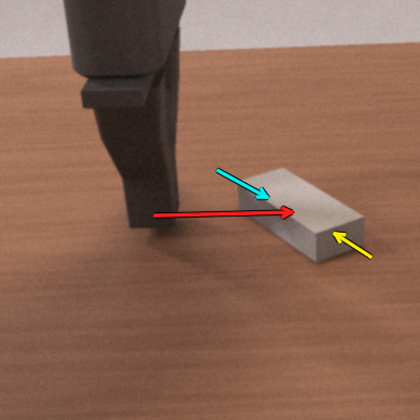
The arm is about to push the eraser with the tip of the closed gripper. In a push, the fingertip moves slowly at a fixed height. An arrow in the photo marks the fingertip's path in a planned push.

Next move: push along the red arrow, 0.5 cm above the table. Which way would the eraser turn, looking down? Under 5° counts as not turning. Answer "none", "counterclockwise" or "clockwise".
clockwise
